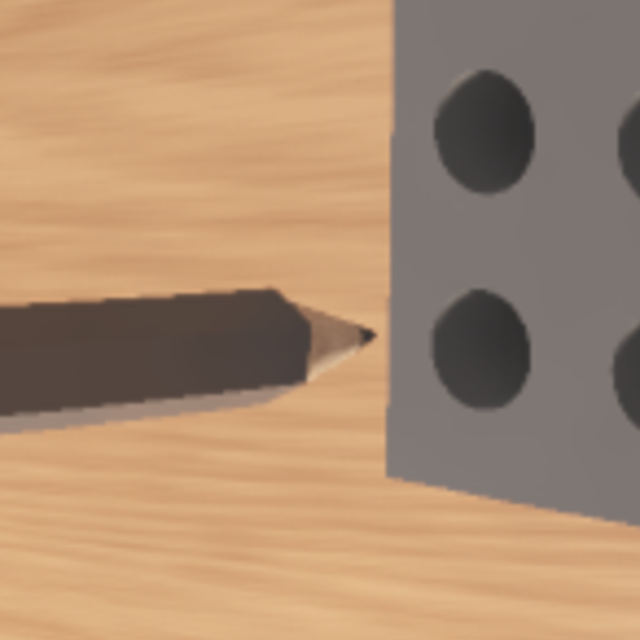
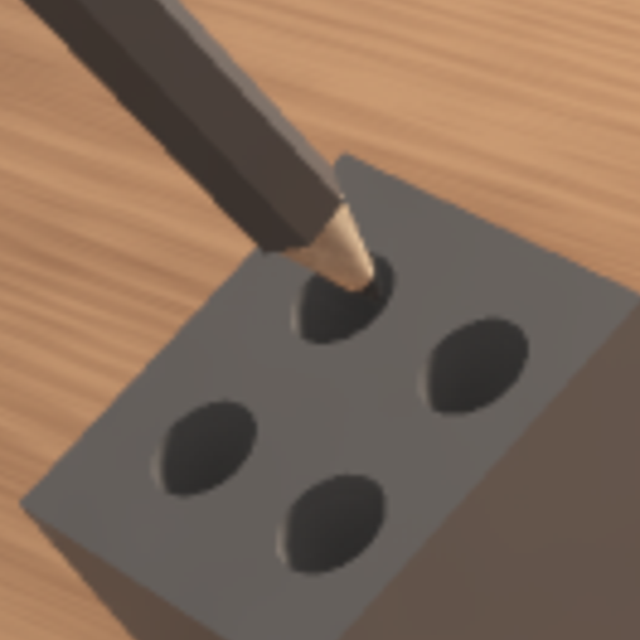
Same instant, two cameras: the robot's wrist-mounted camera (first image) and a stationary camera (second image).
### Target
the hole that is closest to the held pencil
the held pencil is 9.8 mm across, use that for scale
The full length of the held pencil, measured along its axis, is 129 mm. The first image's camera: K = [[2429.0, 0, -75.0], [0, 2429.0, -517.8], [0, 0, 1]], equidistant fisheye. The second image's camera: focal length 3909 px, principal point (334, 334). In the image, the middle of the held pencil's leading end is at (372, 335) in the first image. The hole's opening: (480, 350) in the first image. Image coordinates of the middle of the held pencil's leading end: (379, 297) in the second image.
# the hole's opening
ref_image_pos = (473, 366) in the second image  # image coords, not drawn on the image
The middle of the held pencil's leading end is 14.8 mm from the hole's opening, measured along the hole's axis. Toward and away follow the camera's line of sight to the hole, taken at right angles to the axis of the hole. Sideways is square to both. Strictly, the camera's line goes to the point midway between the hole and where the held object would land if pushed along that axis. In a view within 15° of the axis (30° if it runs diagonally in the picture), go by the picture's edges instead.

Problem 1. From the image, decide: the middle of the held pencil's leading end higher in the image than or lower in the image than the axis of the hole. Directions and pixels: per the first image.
higher

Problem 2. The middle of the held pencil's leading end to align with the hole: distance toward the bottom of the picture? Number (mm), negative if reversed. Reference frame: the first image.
3.8

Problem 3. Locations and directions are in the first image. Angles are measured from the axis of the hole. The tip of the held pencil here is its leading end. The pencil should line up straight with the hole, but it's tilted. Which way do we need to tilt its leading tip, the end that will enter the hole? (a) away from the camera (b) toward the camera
b

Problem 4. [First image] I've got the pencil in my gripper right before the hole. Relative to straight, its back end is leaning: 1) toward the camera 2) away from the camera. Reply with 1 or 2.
1

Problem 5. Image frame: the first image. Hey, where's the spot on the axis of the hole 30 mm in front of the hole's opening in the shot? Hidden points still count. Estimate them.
(256, 410)

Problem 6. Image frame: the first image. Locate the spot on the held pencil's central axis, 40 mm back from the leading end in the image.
(37, 367)

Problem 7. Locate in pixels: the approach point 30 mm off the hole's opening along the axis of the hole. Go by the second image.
(326, 156)

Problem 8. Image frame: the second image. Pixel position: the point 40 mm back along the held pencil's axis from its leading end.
(129, 29)

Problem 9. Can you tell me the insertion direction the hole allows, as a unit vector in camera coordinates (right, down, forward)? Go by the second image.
[0.45, 0.62, 0.65]

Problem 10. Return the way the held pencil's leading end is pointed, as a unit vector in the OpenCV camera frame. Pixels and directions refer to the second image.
[0.53, 0.55, 0.65]

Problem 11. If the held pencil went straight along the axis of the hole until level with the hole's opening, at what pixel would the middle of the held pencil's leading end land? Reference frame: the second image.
(450, 397)

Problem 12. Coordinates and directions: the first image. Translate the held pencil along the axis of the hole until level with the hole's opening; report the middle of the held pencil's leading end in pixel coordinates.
(476, 308)
